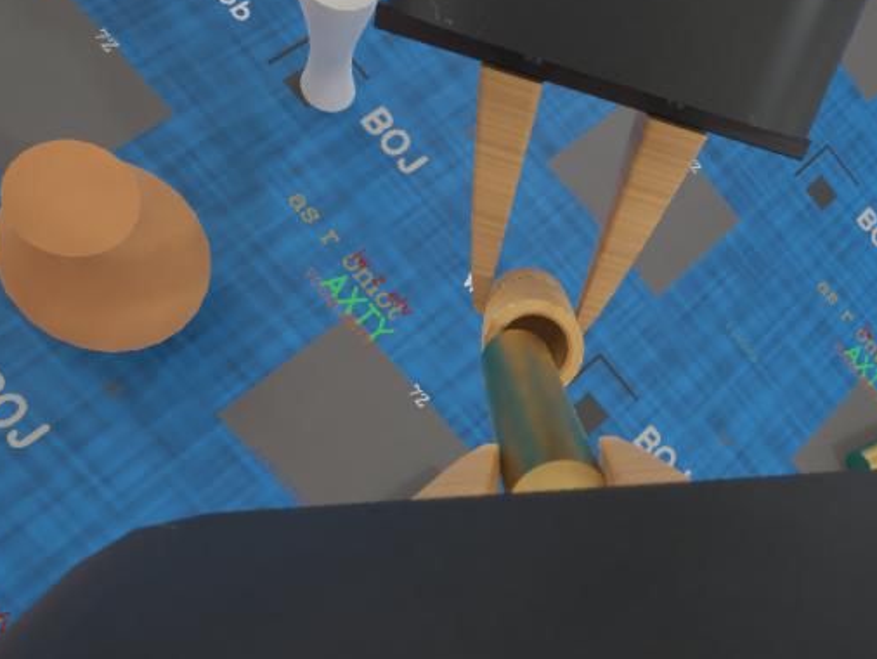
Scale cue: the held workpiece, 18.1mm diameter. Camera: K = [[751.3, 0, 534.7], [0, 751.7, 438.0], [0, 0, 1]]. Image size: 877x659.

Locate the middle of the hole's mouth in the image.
(532, 350)
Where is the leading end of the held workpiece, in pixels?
(515, 363)
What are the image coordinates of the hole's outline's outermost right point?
(568, 346)
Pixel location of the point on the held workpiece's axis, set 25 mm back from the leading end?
(527, 402)
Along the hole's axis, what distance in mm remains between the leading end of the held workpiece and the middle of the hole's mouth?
4 mm
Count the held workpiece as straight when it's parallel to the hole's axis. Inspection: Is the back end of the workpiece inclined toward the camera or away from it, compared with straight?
The back end is inclined 4° away from the camera.
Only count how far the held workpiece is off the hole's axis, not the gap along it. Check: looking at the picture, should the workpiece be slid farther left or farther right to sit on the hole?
Farther right
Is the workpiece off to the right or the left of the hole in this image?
The left
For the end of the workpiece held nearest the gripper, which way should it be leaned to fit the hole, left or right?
left
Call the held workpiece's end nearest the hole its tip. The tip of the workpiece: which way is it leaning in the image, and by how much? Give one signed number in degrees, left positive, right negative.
5°
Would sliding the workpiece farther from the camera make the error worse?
Yes
